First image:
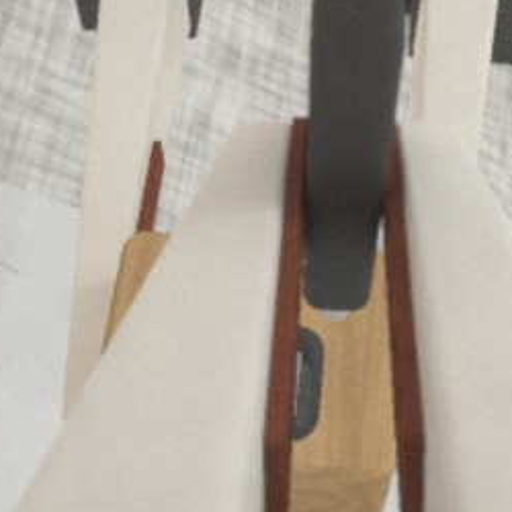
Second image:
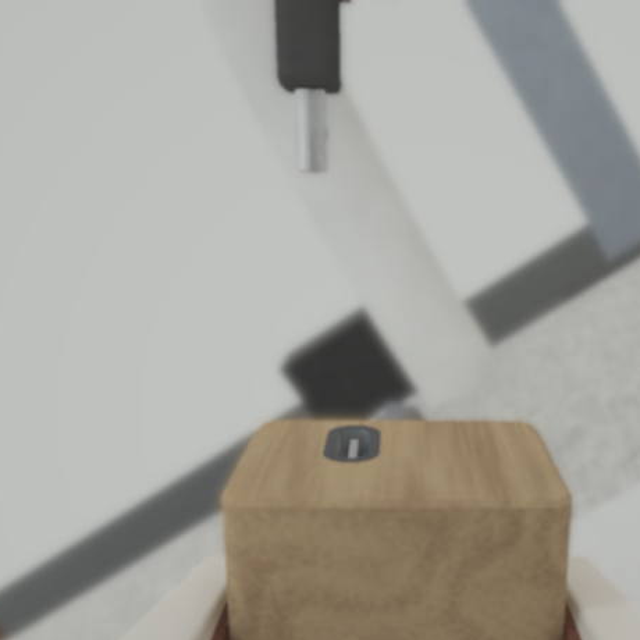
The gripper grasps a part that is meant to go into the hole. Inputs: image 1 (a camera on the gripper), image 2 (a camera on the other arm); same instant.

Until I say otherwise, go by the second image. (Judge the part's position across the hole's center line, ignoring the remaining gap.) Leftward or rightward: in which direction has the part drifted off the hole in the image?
Leftward
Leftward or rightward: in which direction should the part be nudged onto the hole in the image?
Rightward
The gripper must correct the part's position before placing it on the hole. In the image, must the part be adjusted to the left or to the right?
To the right
